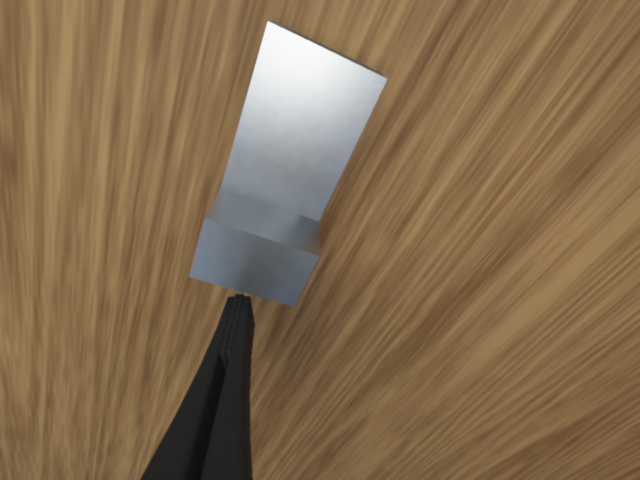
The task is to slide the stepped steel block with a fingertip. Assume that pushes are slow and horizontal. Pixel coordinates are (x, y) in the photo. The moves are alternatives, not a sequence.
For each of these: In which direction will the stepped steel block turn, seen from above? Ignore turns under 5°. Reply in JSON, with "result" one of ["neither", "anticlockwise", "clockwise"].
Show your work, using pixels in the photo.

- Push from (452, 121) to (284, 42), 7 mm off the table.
Center of mass: (277, 189)
Looking along the push, its line passes 48 mm right of the center of mass.
Pushing on the right turns it counterclockwise.
Answer: {"result": "anticlockwise"}

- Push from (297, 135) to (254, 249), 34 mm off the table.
Center of mass: (277, 189)
Looking along the push, its line passes 1 mm right of the center of mass.
That leaves almost no lever to turn it.
Answer: {"result": "neither"}

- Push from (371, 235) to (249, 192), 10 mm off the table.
Center of mass: (277, 189)
Looking along the push, its line passes 8 mm left of the center of mass.
Pushing on the left turns it clockwise.
Answer: {"result": "clockwise"}

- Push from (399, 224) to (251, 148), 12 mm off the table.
Center of mass: (277, 189)
Looking along the push, its line passes 9 mm right of the center of mass.
Pushing on the right turns it counterclockwise.
Answer: {"result": "anticlockwise"}

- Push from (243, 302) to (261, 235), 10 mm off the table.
Center of mass: (277, 189)
Looking along the push, its line passes 1 mm left of the center of mass.
That leaves almost no lever to turn it.
Answer: {"result": "neither"}

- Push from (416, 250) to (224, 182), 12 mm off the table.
Center of mass: (277, 189)
Looking along the push, its line passes 6 mm left of the center of mass.
Pushing on the left turns it clockwise.
Answer: {"result": "clockwise"}
